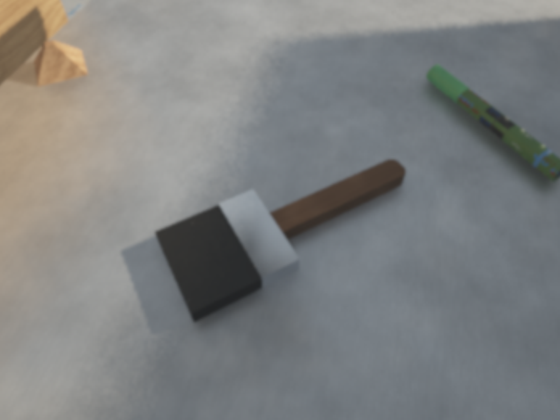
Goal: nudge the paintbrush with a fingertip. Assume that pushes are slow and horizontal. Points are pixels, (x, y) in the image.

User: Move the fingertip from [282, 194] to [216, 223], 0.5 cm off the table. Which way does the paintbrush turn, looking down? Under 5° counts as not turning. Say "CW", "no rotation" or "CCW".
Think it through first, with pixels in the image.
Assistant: In the image, it goes mostly left.
The center of mass is at [267, 231].
The push's line passes above the center of mass.
Pushing left, above the center of mass, turns it counterclockwise.
Answer: CCW
